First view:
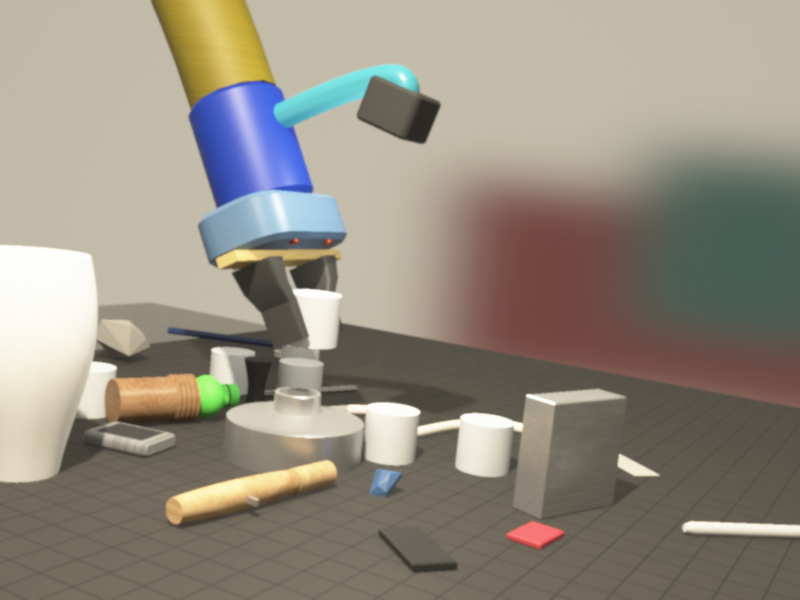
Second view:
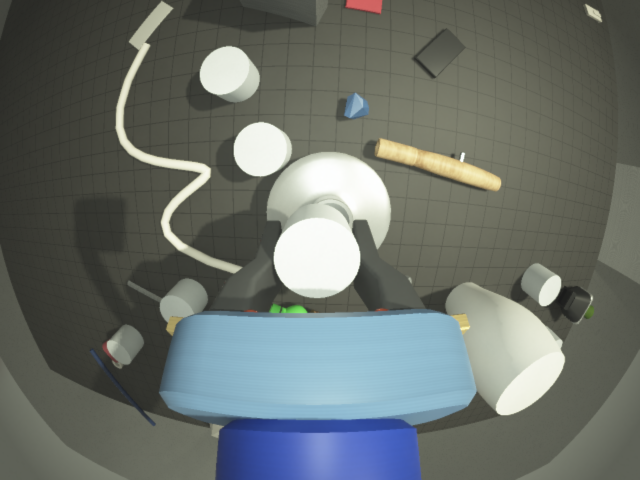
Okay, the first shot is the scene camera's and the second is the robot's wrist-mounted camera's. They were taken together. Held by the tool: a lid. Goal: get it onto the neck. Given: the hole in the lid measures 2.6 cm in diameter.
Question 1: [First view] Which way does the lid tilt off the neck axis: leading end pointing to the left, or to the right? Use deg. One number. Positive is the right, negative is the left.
0
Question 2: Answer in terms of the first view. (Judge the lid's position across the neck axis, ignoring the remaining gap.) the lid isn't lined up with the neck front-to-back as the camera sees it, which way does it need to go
forward, toward the camera
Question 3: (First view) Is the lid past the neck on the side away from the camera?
Yes
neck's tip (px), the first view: (298, 392)
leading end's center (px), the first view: (309, 344)
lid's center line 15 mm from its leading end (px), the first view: (311, 316)
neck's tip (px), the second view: (330, 221)
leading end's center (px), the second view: (316, 236)
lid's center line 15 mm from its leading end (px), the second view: (316, 248)
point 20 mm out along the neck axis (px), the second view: (332, 232)
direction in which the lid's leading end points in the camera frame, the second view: [-0.01, -0.31, 0.95]
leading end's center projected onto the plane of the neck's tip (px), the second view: (317, 222)
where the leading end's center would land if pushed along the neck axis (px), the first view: (304, 390)
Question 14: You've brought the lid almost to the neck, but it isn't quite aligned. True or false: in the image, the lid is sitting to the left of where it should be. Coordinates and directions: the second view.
True
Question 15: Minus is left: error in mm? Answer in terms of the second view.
-6.9 mm
